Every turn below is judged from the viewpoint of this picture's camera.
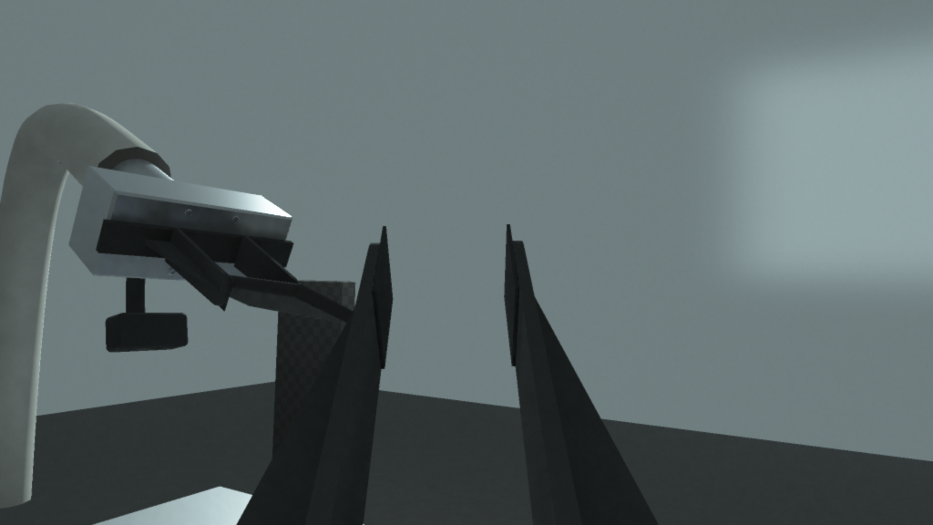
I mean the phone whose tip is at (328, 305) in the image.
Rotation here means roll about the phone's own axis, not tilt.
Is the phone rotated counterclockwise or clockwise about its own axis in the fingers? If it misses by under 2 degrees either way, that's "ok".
clockwise

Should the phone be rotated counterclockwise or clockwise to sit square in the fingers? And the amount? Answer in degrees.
20 degrees counterclockwise

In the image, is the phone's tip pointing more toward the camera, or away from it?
toward
